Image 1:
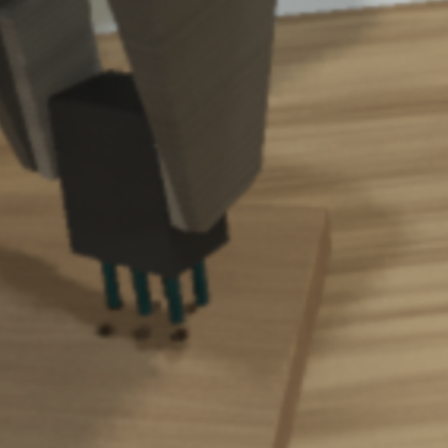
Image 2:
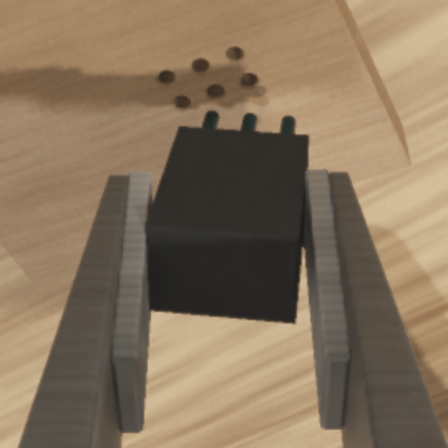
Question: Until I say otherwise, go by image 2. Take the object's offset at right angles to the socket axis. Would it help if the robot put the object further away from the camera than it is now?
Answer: No
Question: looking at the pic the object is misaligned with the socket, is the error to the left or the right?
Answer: to the right
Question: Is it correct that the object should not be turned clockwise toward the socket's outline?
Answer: Yes
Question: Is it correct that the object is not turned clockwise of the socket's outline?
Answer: No
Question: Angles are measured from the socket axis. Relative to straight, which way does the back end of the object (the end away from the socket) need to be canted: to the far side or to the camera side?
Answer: Far side
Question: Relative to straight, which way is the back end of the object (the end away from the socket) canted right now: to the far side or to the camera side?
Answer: Camera side
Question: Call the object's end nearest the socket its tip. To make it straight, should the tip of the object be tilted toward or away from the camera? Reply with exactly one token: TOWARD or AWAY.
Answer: TOWARD
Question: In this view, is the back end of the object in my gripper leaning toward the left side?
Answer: Yes
